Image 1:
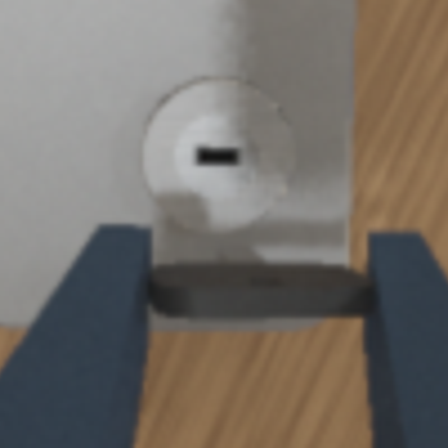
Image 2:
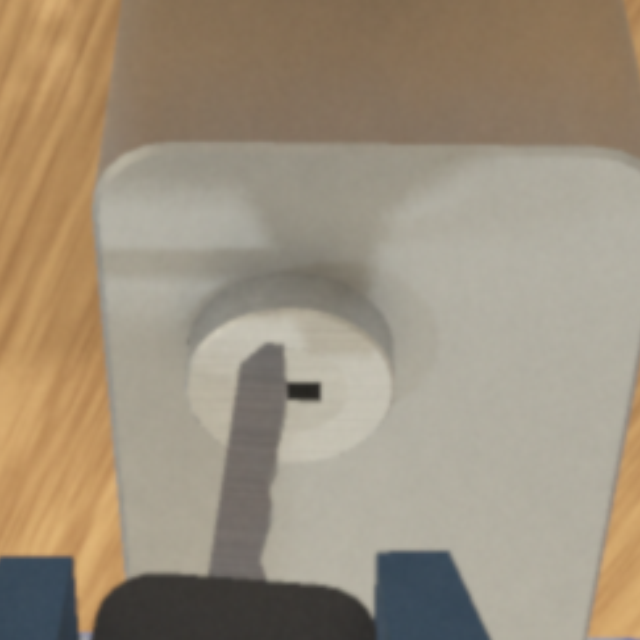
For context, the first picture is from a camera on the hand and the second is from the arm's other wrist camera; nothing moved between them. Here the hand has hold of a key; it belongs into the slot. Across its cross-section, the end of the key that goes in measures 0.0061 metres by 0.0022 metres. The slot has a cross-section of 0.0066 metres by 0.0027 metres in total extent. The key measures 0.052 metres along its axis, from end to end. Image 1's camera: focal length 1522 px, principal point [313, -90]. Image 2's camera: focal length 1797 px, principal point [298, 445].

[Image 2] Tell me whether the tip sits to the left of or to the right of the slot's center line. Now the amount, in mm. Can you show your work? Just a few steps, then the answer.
Tip at [274, 350], slot at [289, 391]
Gap along the axis ≈ 7.2 mm
Pushed straight in, it lands at [275, 301]
Its miss has a component of 15.7 px to the left
Scale that way ≈ 9.84 px/mm
Offset = 15.7 / 9.84 = 1.6 mm
So: left, 1.6 mm

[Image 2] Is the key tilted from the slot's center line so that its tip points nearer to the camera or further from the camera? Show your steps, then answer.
If it were straight, the key would be seen about 42° from end-on
It's seen about 47° from end-on
Its back end leans 47 - 42 = 5° further from the camera, so its tip points nearer to the camera
So: nearer

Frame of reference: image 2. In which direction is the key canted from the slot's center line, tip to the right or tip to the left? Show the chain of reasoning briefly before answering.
Tip at [274, 350]
30 mm back along its center line: [240, 606]
If it were straight, that would be at [268, 587]
The difference has a component of 28.7 px to the left
At about 11.74 px/mm, that's 28.7 / 11.74 = 2.4 mm
Its back end leans asin(2.4 / 30) = 5° that way, so its tip points to the right
So: right

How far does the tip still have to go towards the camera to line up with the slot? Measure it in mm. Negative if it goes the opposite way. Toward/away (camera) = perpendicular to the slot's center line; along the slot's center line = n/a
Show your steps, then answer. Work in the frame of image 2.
Tip at [274, 350], slot at [289, 391]
Gap along the axis ≈ 7.2 mm
Pushed straight in, it lands at [275, 301]
Its miss has a component of 88.9 px nearer to the camera
Scale that way ≈ 7.35 px/mm
Offset = 88.9 / 7.35 = 12.1 mm
So: -12.1

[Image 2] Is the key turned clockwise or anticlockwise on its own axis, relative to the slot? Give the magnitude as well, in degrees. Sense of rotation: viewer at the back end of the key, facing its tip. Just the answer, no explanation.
0°
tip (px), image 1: [225, 251]
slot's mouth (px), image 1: [217, 156]
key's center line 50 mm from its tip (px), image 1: [268, 300]
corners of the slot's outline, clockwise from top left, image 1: [194, 146], [240, 147], [240, 166], [193, 165]
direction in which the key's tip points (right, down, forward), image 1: [-0.15, 0.12, 0.98]
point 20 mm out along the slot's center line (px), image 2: [287, 533]
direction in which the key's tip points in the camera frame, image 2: [0.09, -0.76, 0.64]
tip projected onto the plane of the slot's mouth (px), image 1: [225, 241]

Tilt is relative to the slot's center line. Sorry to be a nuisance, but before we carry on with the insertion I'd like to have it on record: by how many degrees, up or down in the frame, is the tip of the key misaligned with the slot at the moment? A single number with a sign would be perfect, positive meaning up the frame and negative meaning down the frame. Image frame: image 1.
-5°

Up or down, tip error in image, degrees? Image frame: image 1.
Down 5°

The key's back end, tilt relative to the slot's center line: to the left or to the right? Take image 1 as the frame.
right

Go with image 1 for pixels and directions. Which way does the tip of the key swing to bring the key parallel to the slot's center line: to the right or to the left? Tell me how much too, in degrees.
right, 5°
